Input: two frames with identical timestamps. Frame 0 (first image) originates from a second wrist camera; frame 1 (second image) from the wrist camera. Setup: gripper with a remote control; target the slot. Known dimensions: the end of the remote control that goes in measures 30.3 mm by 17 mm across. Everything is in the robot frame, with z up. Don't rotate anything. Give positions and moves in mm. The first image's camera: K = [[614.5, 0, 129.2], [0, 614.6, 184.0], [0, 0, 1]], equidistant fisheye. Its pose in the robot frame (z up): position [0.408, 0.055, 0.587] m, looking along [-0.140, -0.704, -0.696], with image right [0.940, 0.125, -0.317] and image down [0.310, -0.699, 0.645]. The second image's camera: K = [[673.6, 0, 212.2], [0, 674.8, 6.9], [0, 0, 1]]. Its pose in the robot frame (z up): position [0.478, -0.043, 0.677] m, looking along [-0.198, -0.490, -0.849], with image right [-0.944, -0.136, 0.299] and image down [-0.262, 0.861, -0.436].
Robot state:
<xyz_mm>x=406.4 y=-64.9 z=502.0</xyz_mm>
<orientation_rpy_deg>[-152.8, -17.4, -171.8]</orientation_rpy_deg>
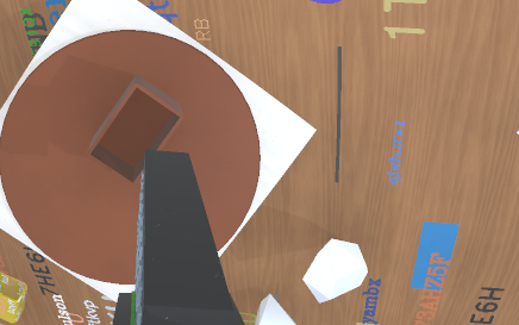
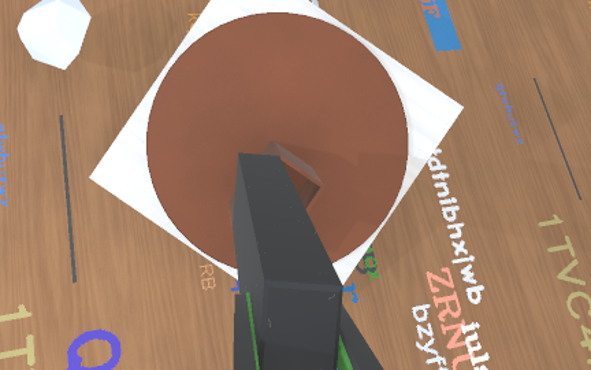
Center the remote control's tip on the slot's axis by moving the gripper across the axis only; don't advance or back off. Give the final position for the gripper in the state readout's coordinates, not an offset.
x=391.2 y=-53.7 z=499.1

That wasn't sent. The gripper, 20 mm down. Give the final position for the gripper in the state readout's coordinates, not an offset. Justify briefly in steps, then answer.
Now at x=406.4 y=-64.9 z=502.0
Move by x=0.0 y=0.0 z=-20.0
x: 406.4 + 0.0 = 406.4
y: -64.9 + 0.0 = -64.9
z: 502.0 - 20.0 = 482.0
Answer: x=406.4 y=-64.9 z=482.0
